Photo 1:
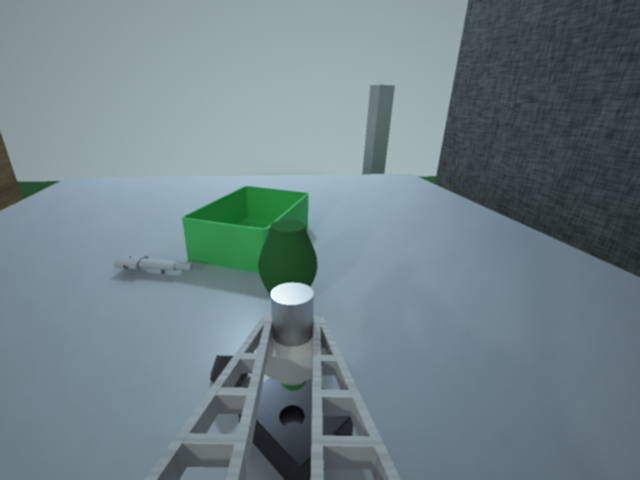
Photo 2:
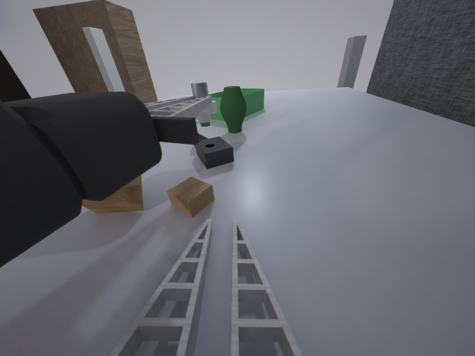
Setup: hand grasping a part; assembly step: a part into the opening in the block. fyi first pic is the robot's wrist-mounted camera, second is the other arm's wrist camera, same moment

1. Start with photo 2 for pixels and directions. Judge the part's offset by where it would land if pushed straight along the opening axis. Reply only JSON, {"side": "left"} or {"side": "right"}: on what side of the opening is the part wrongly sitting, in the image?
{"side": "left"}

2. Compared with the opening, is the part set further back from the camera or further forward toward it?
Further forward

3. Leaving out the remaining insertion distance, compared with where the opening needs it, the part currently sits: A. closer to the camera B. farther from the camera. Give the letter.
A

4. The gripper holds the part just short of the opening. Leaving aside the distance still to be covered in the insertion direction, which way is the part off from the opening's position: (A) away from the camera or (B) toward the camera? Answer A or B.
B

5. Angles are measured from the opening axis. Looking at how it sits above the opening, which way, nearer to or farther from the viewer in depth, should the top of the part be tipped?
Toward the viewer

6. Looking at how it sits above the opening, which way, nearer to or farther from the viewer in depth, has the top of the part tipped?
Away from the viewer

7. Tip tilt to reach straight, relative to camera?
3° away from the camera.
